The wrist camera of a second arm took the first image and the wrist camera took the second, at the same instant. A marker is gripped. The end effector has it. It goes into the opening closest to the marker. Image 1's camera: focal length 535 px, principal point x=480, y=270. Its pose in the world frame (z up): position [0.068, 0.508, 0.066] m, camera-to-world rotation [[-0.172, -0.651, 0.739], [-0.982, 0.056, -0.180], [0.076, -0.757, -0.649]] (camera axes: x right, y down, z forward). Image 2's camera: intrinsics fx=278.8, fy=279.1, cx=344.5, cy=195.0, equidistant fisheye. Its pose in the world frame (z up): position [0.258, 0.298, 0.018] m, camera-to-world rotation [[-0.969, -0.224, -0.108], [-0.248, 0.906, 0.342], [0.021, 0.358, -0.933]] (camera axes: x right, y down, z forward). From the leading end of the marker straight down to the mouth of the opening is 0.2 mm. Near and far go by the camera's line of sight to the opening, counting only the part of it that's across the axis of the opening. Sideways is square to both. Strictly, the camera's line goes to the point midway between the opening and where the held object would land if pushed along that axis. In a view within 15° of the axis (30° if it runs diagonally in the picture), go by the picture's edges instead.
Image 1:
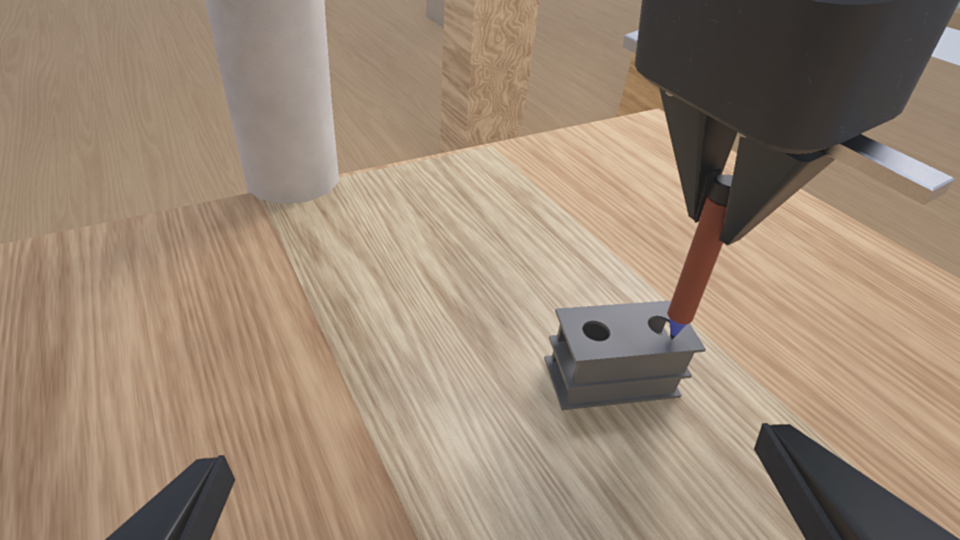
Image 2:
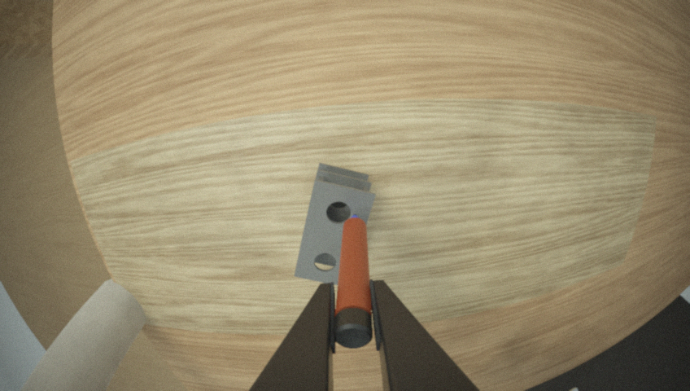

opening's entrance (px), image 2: x=338, y=213
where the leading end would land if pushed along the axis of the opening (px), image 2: x=354, y=214

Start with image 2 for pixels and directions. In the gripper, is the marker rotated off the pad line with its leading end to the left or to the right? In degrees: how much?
3° right
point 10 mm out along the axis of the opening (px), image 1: x=667, y=312

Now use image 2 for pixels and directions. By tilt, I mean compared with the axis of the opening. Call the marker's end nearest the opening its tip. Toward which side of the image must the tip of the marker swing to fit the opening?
Left

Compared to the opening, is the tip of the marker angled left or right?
Right.

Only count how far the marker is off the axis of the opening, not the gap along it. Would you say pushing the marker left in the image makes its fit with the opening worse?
No

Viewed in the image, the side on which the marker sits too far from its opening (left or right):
Right
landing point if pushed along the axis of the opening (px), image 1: x=671, y=339
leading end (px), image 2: x=354, y=214
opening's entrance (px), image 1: x=661, y=325
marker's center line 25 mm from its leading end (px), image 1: x=685, y=302
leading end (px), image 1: x=671, y=338

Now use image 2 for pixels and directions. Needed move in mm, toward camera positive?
1.9 mm

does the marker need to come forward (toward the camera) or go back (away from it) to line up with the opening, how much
forward, 1.9 mm

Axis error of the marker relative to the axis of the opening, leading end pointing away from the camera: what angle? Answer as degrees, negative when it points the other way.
0

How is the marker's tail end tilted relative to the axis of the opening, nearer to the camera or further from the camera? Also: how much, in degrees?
0°
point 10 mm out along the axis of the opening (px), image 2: x=338, y=220
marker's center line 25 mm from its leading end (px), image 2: x=354, y=235

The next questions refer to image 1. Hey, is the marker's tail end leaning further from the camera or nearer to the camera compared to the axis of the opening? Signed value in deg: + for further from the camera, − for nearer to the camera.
2
